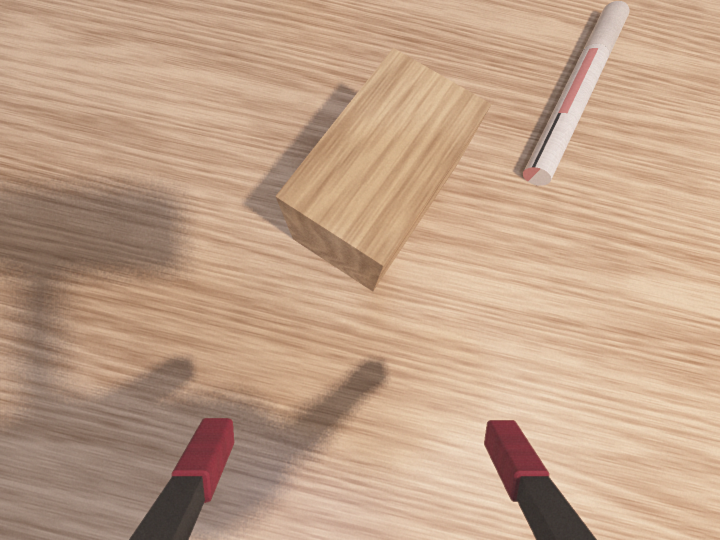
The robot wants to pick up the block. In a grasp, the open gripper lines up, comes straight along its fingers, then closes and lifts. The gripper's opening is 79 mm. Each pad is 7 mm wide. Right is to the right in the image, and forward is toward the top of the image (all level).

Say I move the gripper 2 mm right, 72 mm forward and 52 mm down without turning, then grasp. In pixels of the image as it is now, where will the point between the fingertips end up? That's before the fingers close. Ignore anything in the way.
[359, 257]

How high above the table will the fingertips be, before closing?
23 mm

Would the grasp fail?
Yes
